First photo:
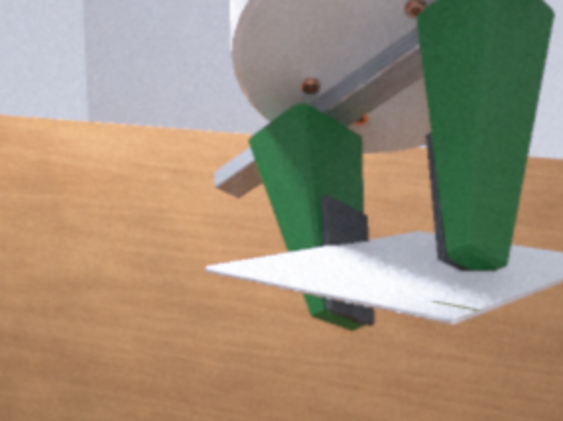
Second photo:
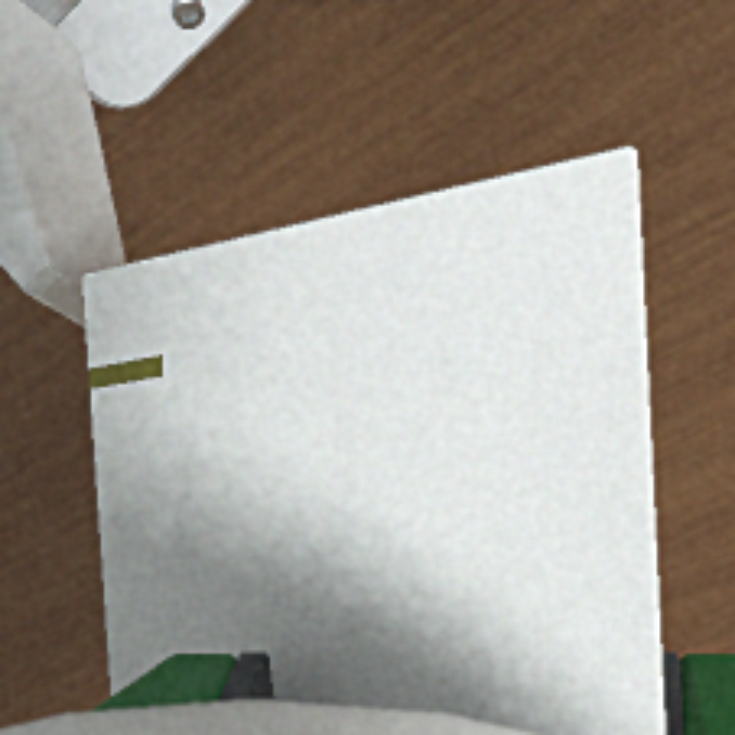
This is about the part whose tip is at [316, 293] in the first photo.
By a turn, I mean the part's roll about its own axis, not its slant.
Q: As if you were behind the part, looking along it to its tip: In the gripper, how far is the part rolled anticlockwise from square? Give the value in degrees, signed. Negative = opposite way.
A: 30
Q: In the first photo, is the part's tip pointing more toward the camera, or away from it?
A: toward
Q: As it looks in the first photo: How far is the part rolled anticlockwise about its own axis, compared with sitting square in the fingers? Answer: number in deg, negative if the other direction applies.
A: -30
